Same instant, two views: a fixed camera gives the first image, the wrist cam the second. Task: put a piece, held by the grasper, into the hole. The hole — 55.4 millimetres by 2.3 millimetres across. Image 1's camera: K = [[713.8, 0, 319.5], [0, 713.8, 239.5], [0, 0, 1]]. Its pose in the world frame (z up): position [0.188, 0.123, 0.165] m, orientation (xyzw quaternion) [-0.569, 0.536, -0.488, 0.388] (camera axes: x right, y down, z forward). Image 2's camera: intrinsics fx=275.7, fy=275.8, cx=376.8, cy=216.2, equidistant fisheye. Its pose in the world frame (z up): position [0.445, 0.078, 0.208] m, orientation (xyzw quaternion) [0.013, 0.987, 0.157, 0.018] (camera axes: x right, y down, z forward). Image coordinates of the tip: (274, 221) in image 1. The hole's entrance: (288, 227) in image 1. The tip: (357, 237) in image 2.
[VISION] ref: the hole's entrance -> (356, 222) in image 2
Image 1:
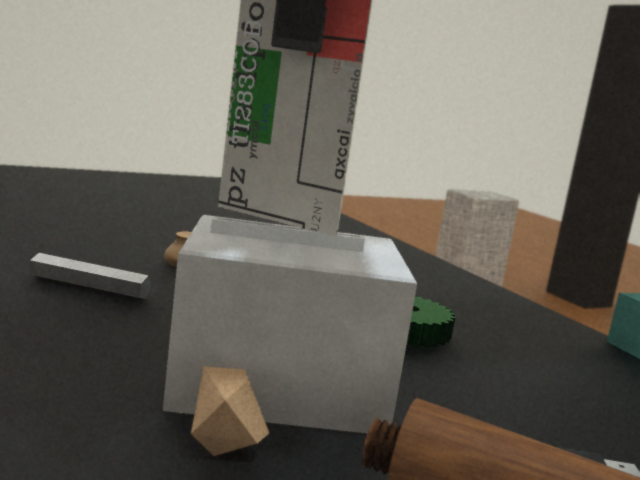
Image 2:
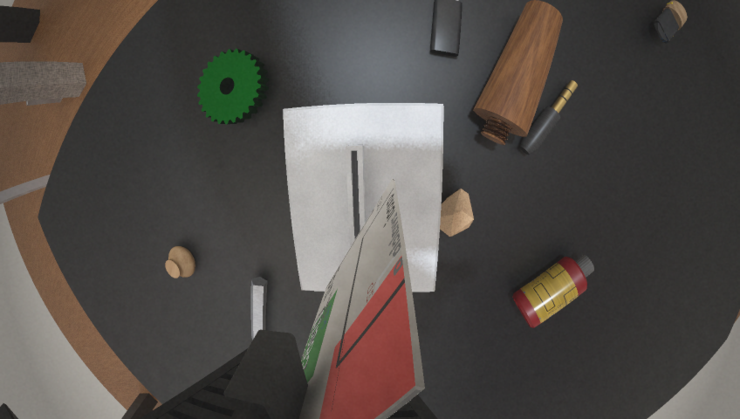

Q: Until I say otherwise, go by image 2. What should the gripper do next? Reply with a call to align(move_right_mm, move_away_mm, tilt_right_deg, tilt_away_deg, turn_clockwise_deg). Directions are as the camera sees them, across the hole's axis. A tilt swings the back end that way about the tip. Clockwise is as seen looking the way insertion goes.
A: align(-1.9, -5.4, 0, 0, -31)
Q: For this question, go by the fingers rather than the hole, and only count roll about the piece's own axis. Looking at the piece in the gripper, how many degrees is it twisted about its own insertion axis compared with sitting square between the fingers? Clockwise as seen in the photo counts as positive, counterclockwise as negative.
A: 31.3°
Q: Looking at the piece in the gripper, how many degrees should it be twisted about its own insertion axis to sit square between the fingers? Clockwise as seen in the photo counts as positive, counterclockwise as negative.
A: -31.3°
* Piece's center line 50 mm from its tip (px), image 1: (291, 89)
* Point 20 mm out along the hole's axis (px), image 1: (295, 176)
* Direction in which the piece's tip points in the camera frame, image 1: [-0.14, 0.96, 0.22]
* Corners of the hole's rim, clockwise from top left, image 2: (351, 151), (357, 151), (362, 283), (356, 283)
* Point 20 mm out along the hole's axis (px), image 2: (350, 243)
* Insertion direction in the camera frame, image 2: [0.03, -0.31, 0.95]
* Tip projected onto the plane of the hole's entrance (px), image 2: (357, 236)
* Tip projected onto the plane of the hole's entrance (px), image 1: (274, 225)
